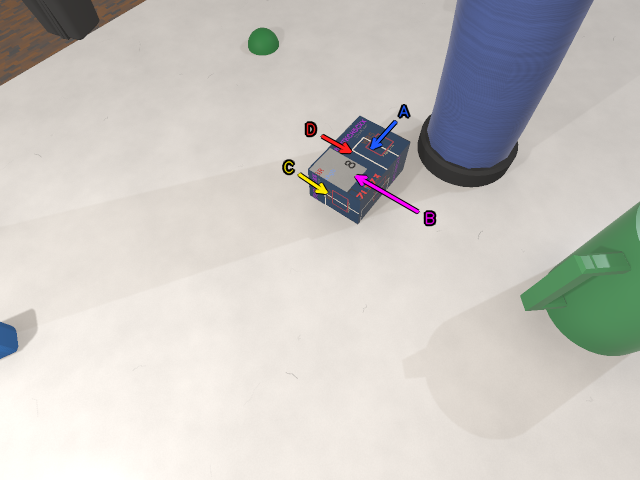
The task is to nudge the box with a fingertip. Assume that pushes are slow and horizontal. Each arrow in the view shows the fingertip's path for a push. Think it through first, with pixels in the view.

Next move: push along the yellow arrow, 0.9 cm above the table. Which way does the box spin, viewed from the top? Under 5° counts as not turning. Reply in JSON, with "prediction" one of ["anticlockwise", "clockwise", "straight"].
Center of mass: [358, 169]
Path: [299, 174] to [325, 192]
Looking along the push, its line passes 3.3 cm right of the center of mass.
Pushing on the right turns it counterclockwise.
Answer: {"prediction": "anticlockwise"}
